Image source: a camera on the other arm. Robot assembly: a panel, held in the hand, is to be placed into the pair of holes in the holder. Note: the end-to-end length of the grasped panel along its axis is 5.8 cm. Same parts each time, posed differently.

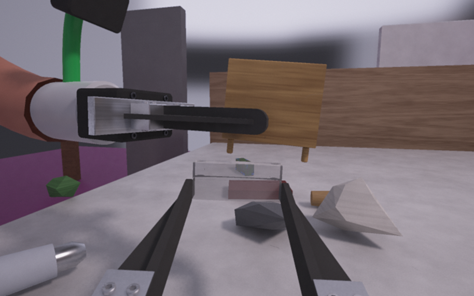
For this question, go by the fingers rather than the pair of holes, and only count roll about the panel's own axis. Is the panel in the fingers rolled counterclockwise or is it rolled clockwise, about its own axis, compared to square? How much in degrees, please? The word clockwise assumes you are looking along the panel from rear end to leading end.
17 degrees counterclockwise
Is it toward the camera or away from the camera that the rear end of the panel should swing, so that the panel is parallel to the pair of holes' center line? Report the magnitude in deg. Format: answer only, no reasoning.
0 degrees
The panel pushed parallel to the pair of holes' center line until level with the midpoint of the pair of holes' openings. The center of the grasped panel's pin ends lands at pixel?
x=265, y=163

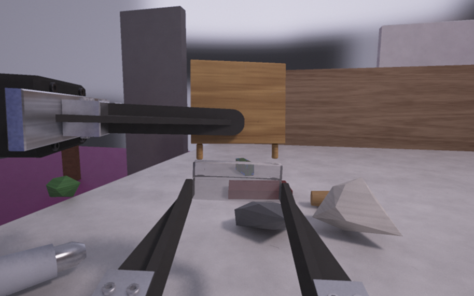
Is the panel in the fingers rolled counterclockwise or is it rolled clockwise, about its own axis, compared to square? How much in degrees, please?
2 degrees clockwise
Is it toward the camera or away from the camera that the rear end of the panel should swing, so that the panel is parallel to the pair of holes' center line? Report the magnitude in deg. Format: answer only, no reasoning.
5 degrees toward
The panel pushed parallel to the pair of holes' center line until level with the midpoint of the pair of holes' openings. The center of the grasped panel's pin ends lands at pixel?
x=237, y=163

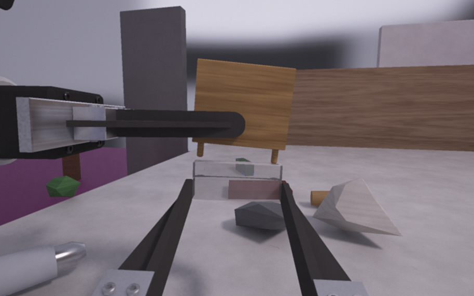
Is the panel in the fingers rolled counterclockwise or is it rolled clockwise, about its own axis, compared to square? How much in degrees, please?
0 degrees
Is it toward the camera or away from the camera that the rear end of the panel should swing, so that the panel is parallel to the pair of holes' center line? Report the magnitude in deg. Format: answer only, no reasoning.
4 degrees away
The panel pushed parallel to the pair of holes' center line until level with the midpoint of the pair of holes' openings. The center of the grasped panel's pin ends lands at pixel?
x=236, y=162

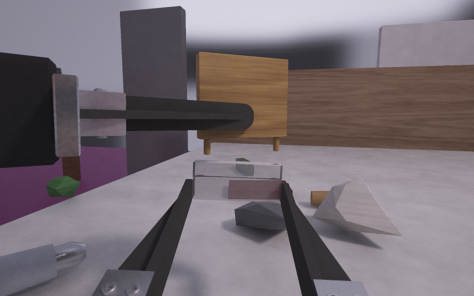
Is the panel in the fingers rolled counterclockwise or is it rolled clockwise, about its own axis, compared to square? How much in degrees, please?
11 degrees clockwise
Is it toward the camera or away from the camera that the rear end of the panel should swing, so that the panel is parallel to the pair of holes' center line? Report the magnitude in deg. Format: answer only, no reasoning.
1 degree toward
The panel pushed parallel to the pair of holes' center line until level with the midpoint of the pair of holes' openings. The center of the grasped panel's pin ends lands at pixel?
x=242, y=162

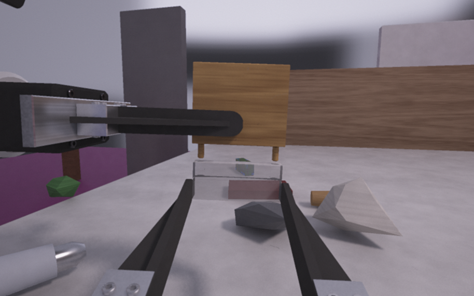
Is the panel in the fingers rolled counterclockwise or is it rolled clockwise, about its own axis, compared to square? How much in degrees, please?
0 degrees
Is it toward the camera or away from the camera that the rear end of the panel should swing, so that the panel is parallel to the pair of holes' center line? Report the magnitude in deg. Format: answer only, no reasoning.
0 degrees
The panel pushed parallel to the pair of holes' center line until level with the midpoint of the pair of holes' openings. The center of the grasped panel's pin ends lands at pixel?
x=237, y=162

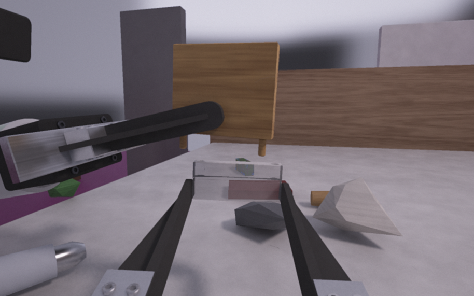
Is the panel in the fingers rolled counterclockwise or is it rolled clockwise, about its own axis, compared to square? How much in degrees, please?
1 degree clockwise
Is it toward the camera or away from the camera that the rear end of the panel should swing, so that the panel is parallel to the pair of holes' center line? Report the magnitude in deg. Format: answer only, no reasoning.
1 degree away
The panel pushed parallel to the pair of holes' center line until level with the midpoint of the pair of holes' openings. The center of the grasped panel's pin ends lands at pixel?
x=220, y=167

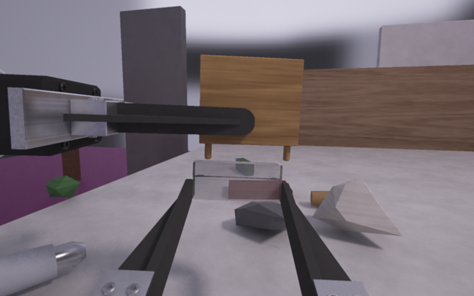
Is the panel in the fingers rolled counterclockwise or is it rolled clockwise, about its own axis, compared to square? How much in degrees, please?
0 degrees
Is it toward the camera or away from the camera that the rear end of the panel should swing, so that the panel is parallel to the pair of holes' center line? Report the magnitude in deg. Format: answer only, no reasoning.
1 degree away
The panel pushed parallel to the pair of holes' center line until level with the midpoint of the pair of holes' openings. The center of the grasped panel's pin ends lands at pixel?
x=247, y=165

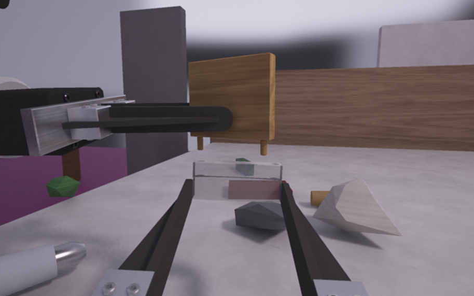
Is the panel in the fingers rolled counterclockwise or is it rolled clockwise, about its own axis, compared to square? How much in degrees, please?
28 degrees clockwise
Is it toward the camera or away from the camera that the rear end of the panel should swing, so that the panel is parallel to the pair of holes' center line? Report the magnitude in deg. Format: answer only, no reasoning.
0 degrees
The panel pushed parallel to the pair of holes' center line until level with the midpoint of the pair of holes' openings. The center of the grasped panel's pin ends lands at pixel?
x=229, y=161
